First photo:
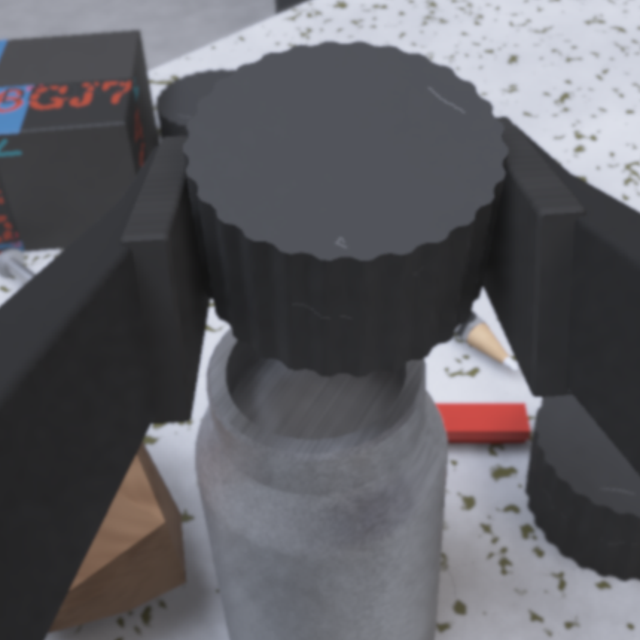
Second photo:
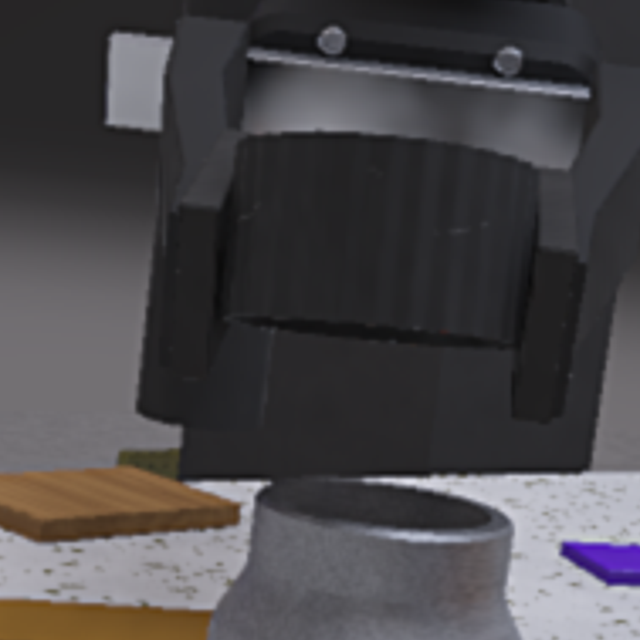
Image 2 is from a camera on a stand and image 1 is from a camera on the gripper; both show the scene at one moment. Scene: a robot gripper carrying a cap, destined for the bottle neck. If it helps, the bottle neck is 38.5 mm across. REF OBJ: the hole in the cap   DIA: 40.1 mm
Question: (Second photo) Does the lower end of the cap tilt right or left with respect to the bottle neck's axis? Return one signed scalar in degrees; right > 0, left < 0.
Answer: 1

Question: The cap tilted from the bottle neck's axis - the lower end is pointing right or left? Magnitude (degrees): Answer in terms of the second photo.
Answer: right, 1°

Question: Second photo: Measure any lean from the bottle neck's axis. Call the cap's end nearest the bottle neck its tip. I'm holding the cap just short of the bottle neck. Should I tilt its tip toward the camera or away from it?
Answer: Away from the camera.

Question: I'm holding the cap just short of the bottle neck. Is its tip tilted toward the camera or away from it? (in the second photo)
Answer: Toward the camera.

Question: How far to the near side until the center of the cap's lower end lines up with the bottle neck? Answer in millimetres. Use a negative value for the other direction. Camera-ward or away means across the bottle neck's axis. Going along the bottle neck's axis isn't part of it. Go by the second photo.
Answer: 0.6
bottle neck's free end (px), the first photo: [315, 366]
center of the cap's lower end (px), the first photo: [342, 257]
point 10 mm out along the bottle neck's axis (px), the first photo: [313, 324]
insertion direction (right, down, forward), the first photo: [0.04, 0.80, 0.60]
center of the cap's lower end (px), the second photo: [370, 333]
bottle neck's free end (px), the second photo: [385, 504]
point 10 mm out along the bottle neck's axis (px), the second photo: [393, 438]
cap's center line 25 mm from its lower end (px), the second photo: [387, 162]
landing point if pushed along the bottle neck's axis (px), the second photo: [349, 499]
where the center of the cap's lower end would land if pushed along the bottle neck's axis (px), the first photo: [346, 365]

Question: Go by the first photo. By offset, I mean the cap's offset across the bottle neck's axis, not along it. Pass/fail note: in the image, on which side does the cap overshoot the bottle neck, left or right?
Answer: Right

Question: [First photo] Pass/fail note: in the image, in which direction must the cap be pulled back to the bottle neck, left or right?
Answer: Left

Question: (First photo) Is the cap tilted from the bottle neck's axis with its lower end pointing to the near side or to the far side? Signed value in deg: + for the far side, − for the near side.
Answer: 9
